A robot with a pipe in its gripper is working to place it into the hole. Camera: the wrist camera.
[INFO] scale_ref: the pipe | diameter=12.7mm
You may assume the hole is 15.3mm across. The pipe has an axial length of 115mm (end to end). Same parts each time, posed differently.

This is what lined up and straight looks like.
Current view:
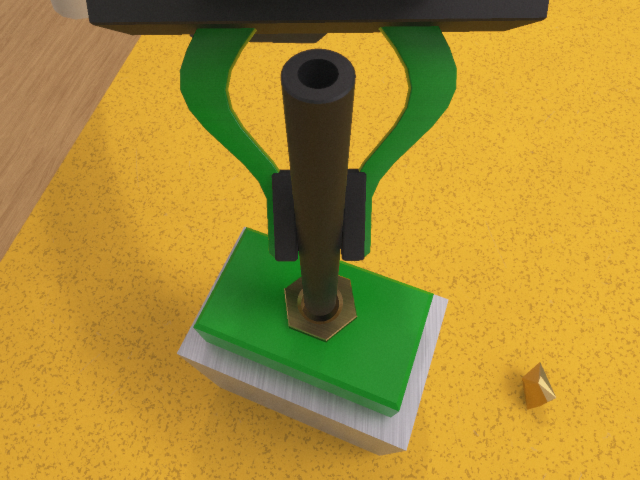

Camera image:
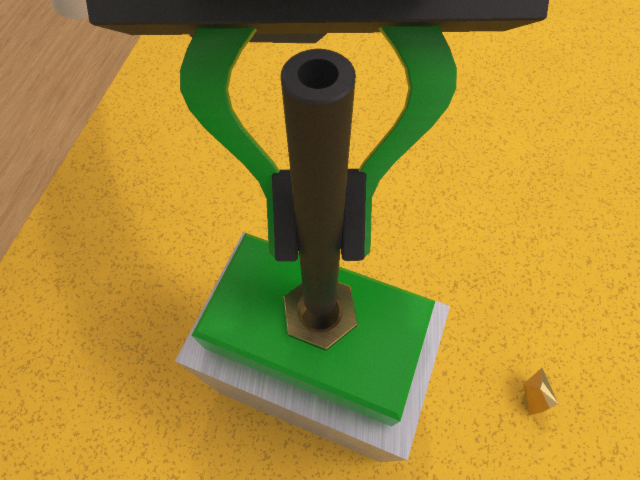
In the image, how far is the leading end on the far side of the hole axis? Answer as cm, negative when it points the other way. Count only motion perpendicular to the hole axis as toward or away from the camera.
0.34
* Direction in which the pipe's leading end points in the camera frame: [0.01, 0.45, 0.89]

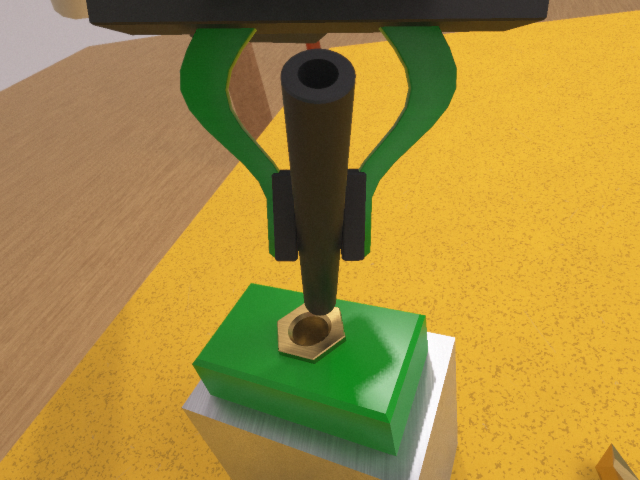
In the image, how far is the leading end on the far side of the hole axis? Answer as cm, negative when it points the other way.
0.10
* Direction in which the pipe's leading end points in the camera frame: [0.01, 0.45, 0.89]
